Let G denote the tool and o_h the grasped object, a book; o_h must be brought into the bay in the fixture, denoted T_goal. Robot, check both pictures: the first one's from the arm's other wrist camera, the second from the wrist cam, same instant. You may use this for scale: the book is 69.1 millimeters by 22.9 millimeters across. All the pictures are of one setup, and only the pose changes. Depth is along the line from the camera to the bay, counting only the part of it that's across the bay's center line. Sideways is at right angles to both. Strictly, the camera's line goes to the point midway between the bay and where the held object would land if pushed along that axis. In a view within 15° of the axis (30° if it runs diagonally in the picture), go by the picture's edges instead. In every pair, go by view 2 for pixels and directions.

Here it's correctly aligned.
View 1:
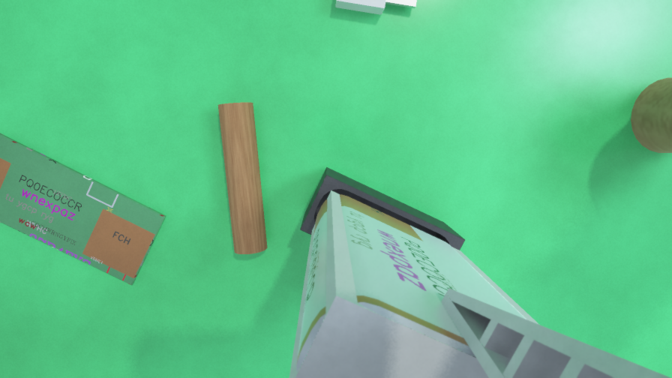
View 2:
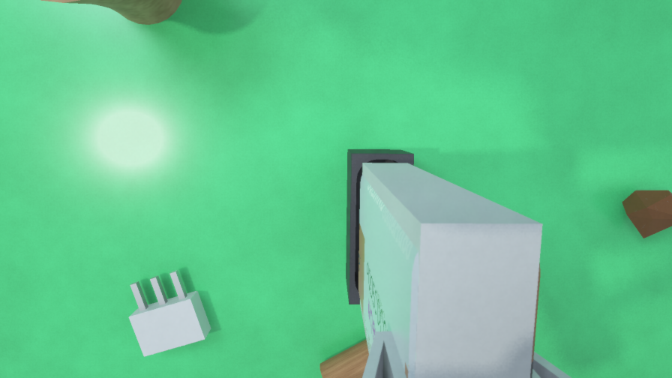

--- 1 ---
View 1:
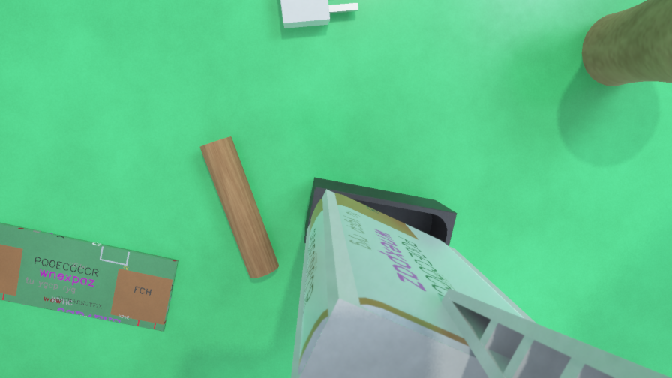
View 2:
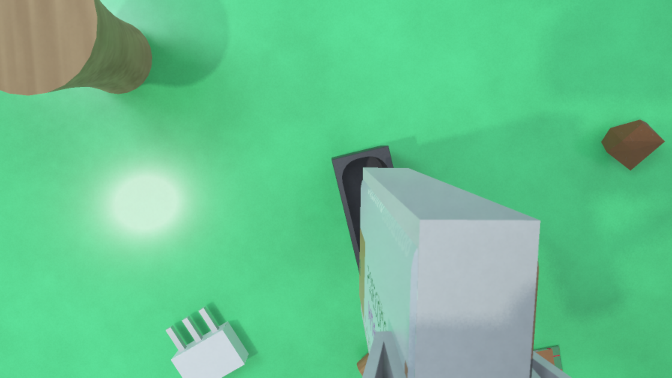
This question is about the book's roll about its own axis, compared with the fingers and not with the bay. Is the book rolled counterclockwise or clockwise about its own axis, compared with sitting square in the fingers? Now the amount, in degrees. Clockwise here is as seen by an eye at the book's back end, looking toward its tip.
0°
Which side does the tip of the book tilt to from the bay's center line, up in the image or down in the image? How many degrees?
Up, 1°
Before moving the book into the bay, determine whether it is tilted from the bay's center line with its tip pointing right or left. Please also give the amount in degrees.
0°
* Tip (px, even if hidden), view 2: (384, 240)
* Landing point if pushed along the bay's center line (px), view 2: (378, 231)

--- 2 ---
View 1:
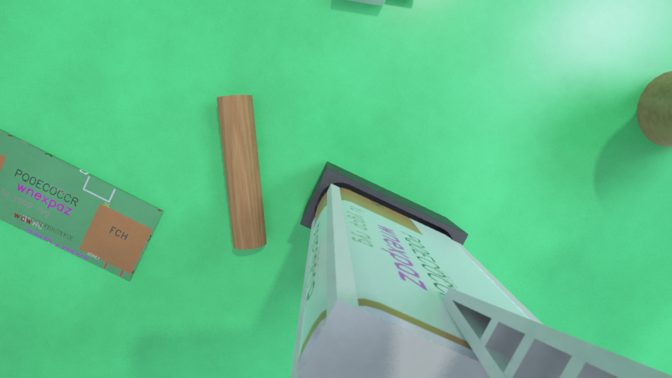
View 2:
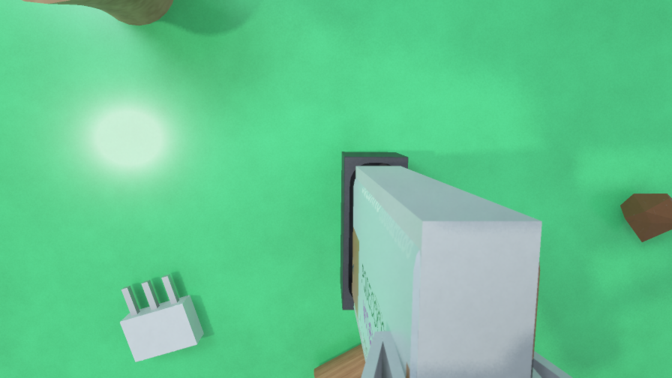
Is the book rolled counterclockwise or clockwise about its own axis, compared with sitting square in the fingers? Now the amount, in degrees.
0°
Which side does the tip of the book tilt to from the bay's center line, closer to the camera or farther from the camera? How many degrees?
0°
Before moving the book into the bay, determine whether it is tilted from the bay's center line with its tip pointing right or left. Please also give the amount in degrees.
Left, 2°
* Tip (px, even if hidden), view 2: (376, 239)
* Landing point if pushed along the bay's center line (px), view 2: (375, 235)

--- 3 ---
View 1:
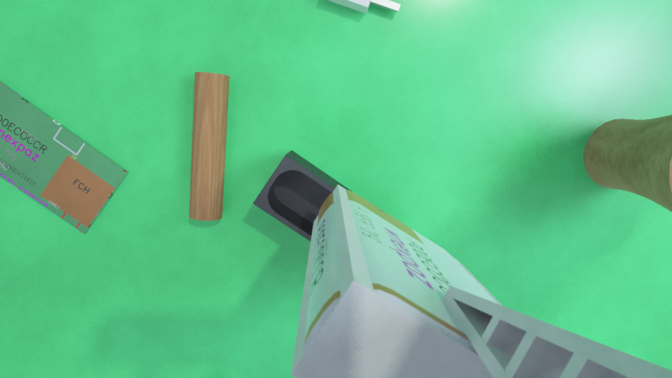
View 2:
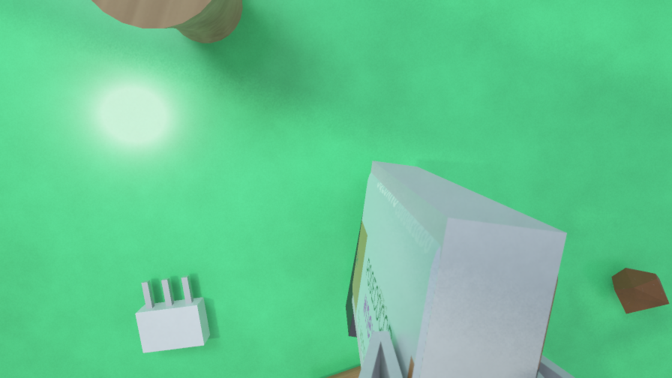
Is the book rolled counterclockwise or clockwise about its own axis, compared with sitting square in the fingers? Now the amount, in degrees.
Clockwise, 7°
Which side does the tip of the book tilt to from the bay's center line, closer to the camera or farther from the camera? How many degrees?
0°
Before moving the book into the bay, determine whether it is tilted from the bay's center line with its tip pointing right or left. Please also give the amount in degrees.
0°
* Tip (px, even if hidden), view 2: (383, 236)
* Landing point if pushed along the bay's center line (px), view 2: (378, 226)

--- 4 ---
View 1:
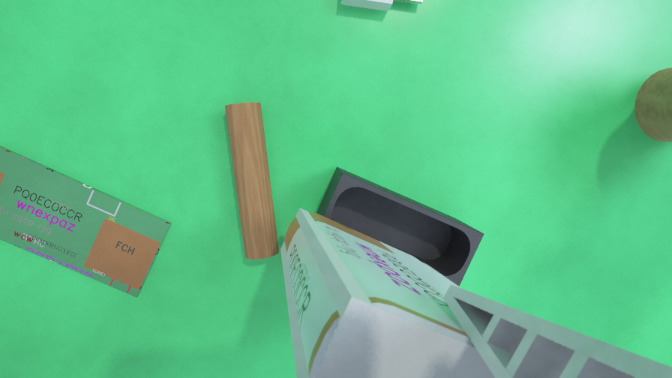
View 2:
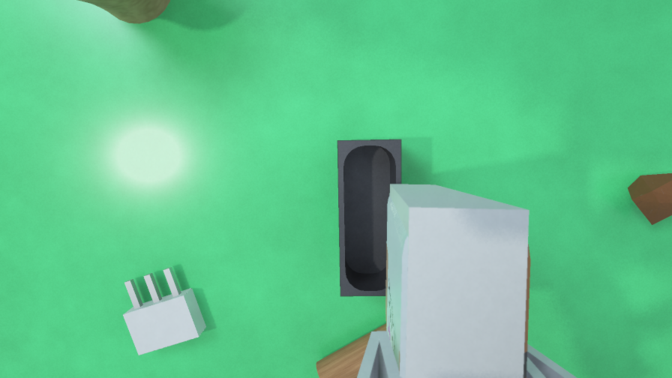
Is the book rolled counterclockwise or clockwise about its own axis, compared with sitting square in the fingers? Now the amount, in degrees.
0°
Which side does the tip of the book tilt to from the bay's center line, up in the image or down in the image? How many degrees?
Down, 4°
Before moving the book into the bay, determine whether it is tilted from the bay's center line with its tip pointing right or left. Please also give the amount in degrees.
Right, 4°
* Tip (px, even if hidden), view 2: (410, 257)
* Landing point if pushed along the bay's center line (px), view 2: (409, 254)

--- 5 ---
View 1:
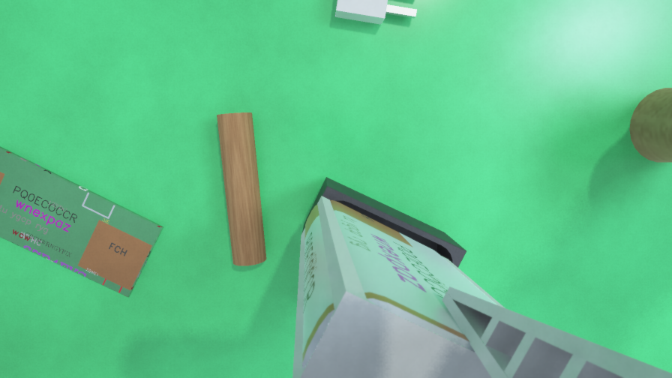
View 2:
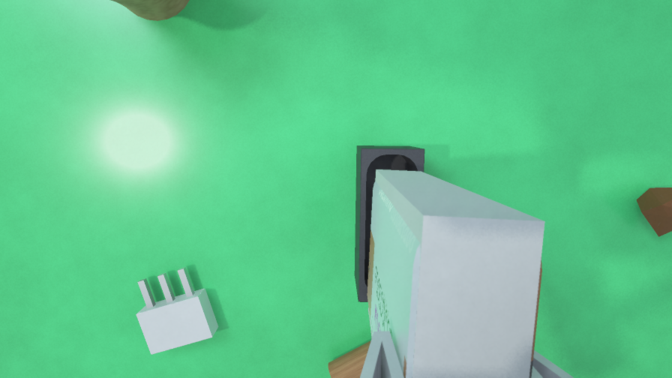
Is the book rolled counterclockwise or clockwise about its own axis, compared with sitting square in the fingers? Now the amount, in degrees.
Clockwise, 2°
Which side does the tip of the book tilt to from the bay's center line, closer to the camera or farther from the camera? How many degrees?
Farther, 2°
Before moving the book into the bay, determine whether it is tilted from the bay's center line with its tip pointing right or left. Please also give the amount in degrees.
Right, 1°
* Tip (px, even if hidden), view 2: (394, 243)
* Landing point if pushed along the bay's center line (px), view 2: (392, 239)
